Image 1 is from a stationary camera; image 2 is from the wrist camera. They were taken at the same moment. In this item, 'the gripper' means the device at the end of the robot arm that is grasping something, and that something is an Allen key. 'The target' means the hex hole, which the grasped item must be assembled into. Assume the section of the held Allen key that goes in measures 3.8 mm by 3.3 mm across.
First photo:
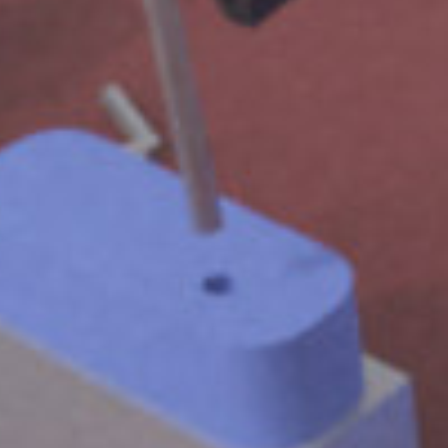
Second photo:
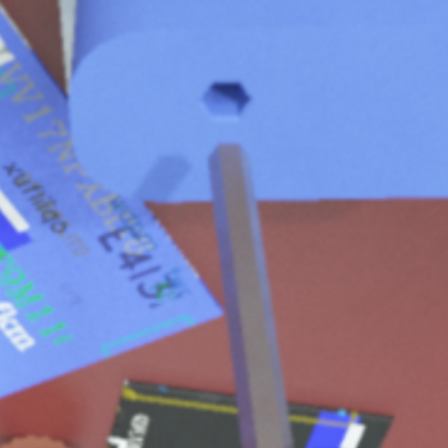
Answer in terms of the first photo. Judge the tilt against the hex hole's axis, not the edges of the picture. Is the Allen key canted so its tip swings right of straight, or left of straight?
Right
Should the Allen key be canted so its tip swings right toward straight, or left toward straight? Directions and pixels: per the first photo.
Left
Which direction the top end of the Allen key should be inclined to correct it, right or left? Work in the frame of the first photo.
It should be inclined to the right.
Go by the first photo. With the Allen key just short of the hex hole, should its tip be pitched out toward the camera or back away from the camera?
Back away from the camera
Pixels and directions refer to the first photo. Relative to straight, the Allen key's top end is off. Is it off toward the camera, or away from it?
away
